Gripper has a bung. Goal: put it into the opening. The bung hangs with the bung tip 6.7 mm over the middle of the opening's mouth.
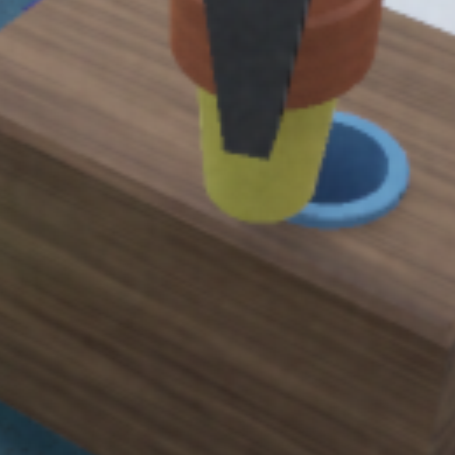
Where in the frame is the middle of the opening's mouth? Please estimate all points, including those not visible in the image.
(322, 161)
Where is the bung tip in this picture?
(259, 181)
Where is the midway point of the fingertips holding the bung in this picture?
(277, 73)
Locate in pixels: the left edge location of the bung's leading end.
(204, 175)
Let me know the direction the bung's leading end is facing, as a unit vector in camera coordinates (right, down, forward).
[0.00, 0.65, 0.76]
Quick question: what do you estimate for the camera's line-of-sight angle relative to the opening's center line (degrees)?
51
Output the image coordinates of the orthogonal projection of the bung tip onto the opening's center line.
(326, 128)
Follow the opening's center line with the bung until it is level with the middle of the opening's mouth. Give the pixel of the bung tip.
(256, 214)
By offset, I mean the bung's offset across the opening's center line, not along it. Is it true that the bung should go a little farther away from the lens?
Yes
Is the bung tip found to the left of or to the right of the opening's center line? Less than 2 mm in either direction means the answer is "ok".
left
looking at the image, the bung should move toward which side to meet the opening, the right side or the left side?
the right side
